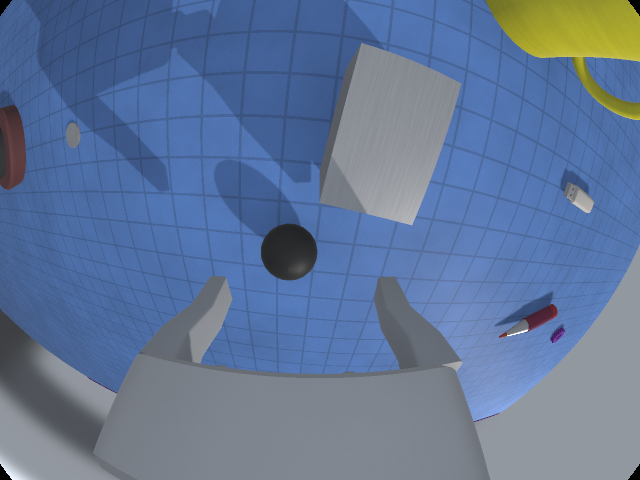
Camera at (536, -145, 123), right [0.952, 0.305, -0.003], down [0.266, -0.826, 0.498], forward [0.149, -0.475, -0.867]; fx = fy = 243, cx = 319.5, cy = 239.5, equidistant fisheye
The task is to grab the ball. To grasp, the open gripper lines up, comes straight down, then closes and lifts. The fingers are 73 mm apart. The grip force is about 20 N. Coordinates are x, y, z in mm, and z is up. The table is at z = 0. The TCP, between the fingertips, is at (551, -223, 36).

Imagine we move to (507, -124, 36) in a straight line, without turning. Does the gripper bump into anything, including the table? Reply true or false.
true
